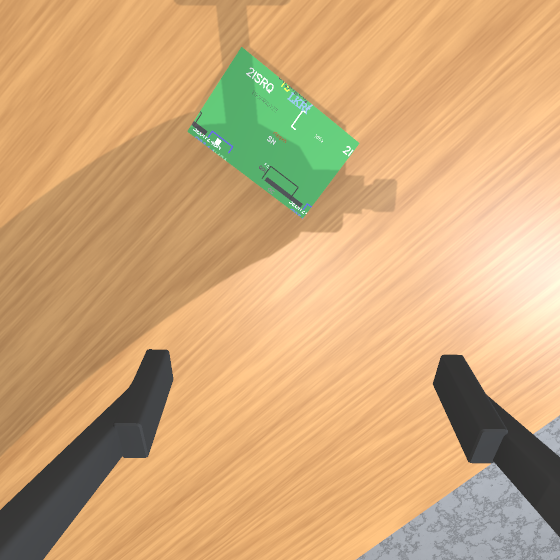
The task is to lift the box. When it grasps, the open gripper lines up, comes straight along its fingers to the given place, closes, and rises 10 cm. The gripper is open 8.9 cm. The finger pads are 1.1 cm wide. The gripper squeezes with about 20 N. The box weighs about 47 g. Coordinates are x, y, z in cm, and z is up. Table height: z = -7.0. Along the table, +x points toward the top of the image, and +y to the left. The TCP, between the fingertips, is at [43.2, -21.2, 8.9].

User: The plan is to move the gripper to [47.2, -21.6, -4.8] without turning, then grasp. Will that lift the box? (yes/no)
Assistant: no

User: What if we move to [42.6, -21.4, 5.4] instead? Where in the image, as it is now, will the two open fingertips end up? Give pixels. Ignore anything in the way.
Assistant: [198, 340] and [407, 343]

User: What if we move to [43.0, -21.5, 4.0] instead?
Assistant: [207, 318] and [400, 322]
